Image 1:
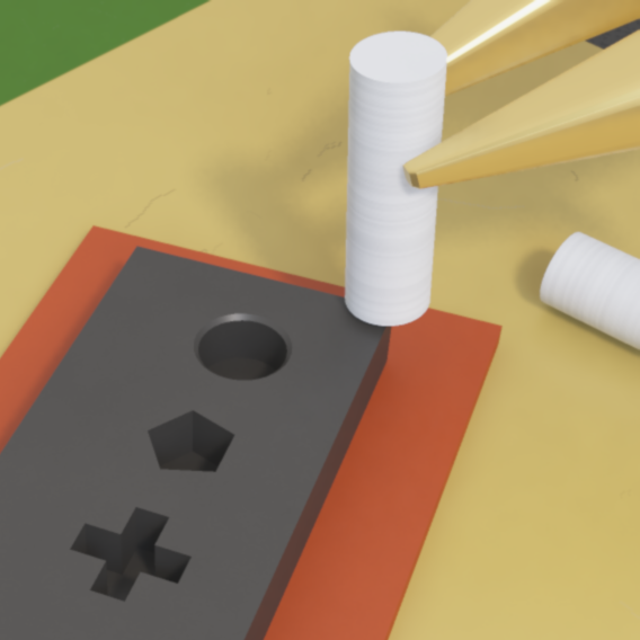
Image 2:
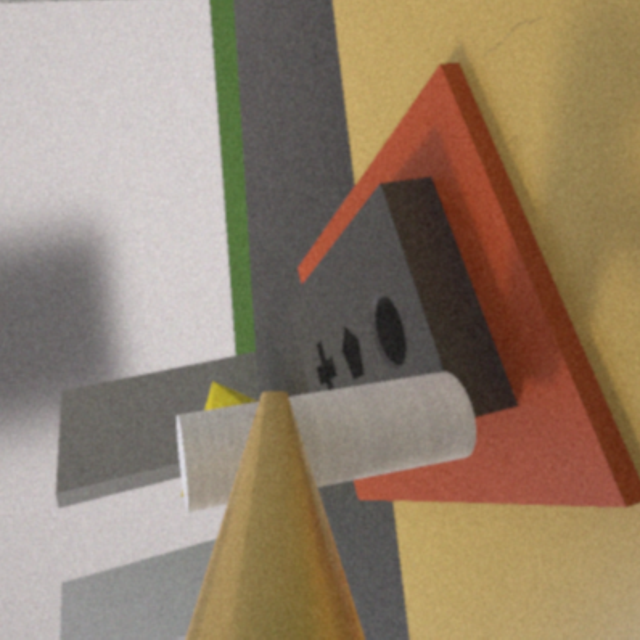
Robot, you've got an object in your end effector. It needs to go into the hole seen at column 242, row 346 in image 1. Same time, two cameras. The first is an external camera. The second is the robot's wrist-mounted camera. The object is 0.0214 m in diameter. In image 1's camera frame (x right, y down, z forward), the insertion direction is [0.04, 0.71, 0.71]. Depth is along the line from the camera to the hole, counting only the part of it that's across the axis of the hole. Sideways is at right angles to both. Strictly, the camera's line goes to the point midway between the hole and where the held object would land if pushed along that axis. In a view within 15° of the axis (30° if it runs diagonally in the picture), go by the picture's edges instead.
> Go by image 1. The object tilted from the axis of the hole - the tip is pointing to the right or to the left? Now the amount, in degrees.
4° right

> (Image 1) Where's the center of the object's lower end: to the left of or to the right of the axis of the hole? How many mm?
35.1 mm right

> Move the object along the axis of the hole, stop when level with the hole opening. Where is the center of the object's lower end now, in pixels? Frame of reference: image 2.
(459, 412)

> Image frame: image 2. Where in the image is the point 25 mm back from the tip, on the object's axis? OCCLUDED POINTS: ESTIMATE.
(363, 430)

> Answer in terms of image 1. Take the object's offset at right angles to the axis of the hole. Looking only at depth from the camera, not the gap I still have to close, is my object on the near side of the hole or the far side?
It's on the far side.

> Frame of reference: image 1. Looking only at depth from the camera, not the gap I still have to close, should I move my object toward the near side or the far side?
Toward the near side.

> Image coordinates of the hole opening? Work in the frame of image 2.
(387, 331)

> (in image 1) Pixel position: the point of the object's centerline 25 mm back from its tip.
(390, 219)

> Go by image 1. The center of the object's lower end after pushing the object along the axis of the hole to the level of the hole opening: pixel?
(386, 304)

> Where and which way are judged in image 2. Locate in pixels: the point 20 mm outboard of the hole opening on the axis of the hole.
(329, 343)

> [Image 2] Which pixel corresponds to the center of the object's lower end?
(452, 413)

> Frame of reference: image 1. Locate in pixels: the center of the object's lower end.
(387, 298)

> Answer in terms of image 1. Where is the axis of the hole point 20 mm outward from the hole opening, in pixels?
(245, 285)

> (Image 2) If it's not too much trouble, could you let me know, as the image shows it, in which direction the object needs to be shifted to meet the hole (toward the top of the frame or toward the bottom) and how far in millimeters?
Toward the top of the frame, 26.3 mm

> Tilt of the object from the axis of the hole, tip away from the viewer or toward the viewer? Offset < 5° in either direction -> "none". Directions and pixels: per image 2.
none

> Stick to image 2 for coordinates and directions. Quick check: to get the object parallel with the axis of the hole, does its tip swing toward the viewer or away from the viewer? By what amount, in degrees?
1° away
